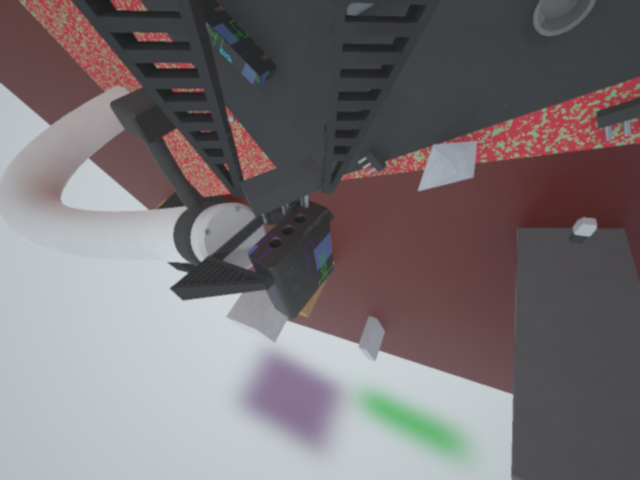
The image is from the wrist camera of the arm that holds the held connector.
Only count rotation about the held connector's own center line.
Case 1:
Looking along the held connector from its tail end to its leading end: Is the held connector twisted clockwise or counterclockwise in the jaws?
Counterclockwise

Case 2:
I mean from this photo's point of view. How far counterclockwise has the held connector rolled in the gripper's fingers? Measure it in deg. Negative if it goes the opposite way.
24.2

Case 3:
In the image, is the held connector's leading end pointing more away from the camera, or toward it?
Away

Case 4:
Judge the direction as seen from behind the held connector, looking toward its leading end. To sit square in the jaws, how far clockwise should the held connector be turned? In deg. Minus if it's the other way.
24.2
